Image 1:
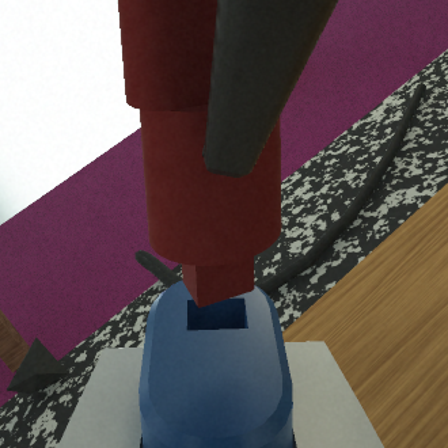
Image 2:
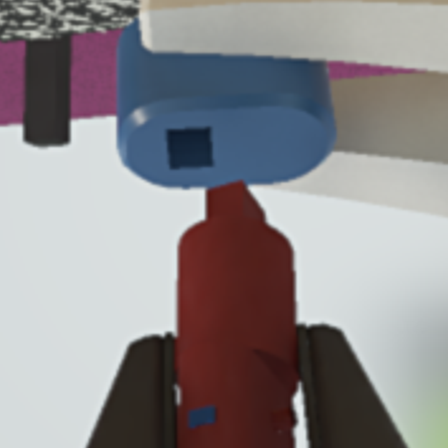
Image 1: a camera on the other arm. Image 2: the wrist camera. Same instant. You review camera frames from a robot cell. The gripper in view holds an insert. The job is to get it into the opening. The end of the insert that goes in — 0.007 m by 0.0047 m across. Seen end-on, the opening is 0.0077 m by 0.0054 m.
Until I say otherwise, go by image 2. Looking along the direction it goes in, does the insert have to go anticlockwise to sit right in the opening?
No
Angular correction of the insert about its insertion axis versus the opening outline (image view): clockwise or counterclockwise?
clockwise
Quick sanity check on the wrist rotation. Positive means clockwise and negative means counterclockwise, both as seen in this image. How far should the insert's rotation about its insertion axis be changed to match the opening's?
22.0°
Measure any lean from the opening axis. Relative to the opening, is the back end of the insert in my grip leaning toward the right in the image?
No
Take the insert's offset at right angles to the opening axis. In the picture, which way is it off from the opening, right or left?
right
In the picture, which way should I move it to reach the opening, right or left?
left
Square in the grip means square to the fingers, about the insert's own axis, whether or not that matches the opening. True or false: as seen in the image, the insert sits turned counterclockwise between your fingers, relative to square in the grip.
True
